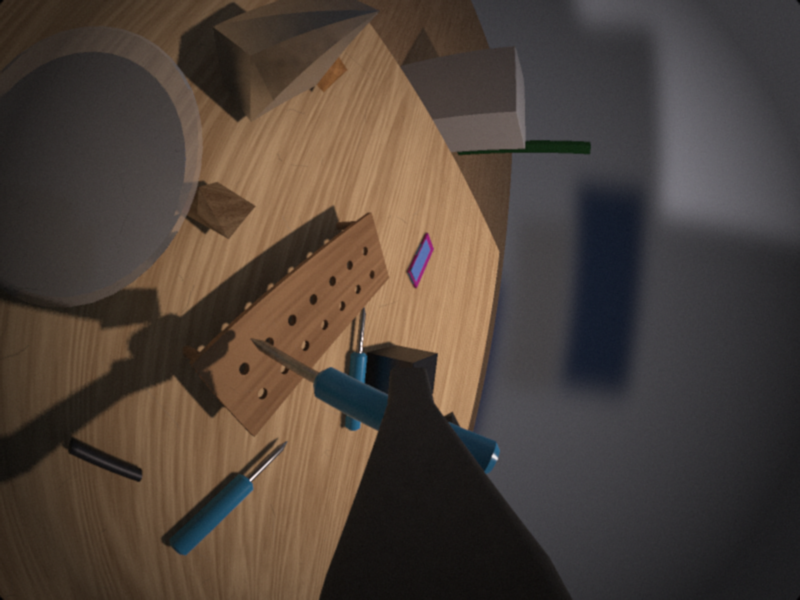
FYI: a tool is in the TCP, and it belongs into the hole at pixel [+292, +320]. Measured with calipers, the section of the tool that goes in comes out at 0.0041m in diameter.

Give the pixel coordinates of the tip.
(250, 338)
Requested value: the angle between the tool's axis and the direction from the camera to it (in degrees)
50
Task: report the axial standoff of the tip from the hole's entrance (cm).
0.73
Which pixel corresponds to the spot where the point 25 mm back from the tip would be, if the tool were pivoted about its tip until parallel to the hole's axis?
(294, 354)
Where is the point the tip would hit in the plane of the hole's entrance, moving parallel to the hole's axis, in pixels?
(240, 335)
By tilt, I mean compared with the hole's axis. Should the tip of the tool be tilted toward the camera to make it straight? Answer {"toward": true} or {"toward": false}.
{"toward": false}
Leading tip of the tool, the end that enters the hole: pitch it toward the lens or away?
Away
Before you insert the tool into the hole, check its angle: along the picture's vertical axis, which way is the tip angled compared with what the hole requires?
Up
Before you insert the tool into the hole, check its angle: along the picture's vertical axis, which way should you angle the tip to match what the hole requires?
Down
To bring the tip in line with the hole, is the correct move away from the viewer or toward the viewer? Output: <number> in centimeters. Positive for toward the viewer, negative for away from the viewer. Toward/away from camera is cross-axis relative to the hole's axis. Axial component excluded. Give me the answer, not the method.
-2.47
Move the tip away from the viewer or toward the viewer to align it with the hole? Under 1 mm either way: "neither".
away
